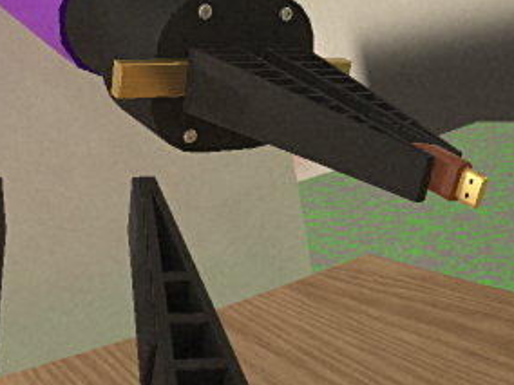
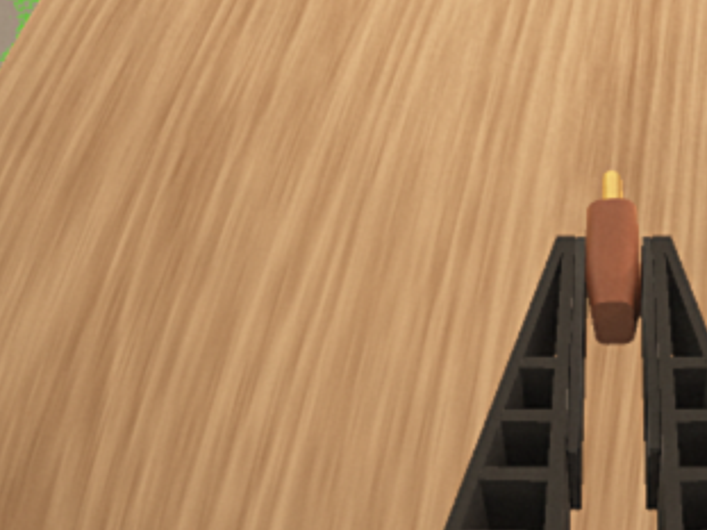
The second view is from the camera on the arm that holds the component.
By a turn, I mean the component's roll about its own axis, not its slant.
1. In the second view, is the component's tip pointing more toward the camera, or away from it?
away
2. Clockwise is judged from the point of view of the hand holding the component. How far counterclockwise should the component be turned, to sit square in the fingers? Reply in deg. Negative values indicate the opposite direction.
-4.6
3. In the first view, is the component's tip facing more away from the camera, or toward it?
toward
